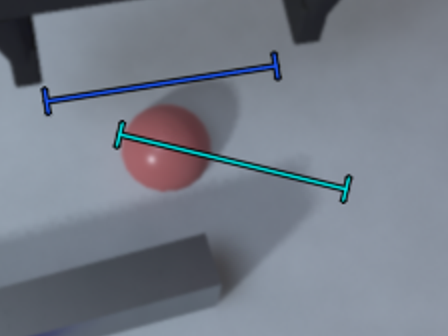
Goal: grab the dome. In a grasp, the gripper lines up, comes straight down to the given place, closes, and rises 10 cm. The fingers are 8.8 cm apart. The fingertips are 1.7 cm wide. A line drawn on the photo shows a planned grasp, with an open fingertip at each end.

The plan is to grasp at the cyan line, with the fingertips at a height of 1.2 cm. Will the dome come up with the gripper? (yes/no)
no
